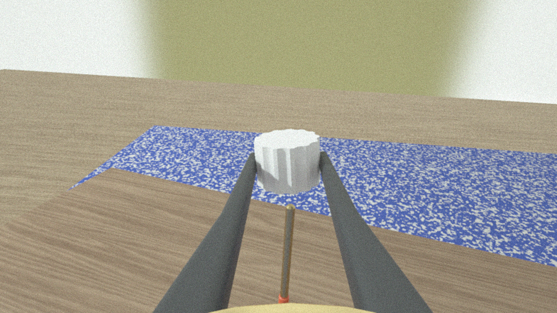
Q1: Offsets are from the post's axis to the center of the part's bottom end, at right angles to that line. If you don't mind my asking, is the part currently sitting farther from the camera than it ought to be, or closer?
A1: farther
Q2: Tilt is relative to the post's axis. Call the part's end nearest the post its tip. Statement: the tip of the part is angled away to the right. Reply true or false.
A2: true
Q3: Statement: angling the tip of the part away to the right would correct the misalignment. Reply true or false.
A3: false
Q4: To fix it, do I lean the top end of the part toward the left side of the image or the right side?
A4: Right side
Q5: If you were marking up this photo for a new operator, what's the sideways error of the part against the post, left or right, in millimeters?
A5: Left, 1.9 mm
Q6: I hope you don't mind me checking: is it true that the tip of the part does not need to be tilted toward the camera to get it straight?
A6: Yes
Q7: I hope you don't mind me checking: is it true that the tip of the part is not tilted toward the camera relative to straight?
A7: No
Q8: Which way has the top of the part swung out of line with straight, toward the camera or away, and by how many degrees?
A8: Away from the camera, 4°
